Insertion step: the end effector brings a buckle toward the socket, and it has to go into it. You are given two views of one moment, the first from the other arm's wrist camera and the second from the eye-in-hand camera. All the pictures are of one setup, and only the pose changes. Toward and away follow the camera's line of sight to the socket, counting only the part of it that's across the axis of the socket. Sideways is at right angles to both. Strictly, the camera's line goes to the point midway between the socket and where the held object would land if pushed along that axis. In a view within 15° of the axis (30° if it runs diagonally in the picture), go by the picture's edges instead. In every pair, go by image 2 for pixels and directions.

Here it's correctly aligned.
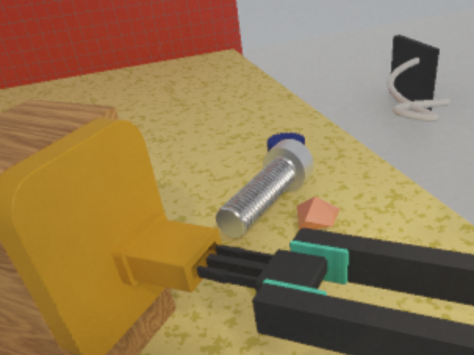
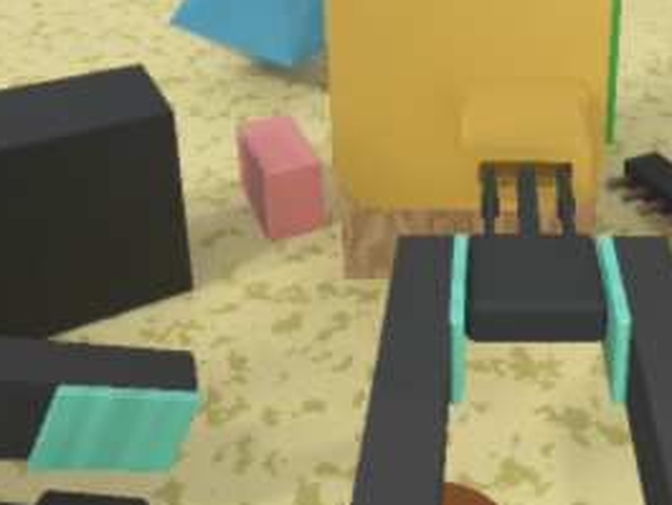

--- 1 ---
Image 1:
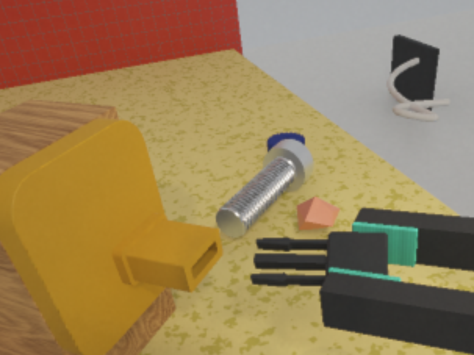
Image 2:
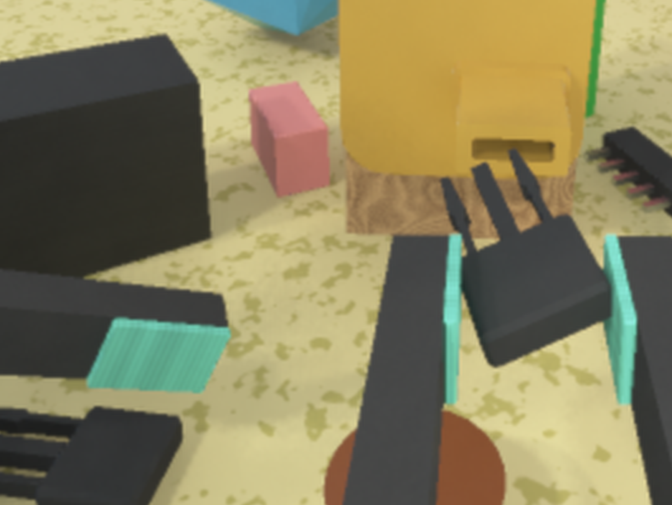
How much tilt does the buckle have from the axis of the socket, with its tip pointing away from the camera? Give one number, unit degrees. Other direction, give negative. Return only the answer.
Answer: -1

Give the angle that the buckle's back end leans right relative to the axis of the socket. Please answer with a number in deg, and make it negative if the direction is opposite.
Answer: 15

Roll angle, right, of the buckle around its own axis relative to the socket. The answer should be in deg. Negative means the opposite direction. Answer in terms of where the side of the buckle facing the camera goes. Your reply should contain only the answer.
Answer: -19

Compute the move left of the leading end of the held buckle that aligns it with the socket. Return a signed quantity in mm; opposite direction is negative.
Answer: -6.7

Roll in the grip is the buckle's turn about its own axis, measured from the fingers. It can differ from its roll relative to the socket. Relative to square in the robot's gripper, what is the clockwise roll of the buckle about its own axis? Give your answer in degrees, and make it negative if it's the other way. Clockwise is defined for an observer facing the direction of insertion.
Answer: -17
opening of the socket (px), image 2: (512, 150)

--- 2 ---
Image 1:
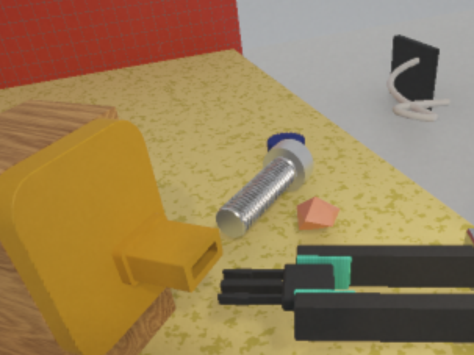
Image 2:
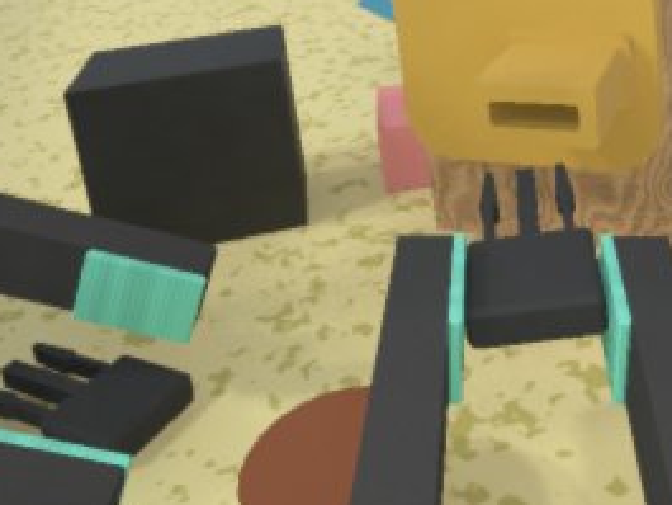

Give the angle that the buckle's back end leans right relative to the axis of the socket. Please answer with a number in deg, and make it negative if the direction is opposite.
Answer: 18

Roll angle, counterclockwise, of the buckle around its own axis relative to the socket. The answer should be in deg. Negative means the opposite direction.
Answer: 2

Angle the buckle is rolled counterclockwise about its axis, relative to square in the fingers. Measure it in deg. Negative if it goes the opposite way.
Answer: 9
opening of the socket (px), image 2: (533, 116)

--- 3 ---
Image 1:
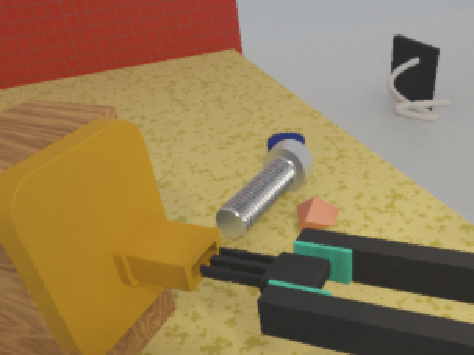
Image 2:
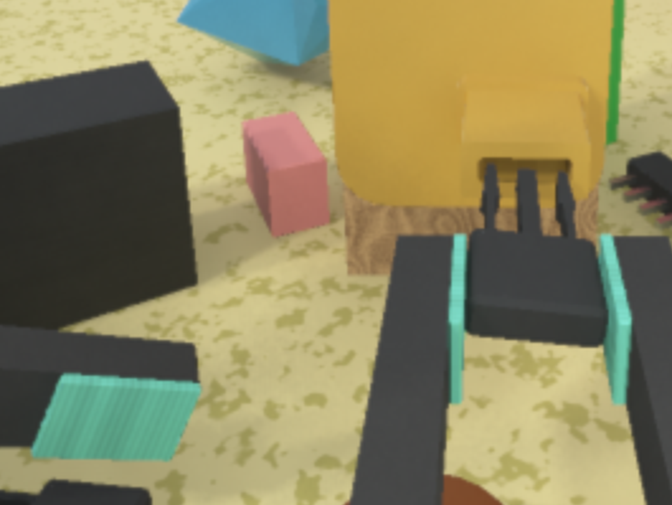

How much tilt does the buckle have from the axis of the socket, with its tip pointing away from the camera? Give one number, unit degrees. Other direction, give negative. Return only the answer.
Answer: 0

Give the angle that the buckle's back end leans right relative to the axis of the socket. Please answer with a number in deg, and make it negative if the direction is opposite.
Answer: 1

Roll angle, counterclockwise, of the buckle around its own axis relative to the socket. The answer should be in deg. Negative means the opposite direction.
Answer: -7

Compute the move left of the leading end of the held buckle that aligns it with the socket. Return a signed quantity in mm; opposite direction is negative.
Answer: 0.0

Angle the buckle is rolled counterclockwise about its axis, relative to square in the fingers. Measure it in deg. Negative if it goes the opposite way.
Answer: -7
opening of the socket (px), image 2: (525, 170)
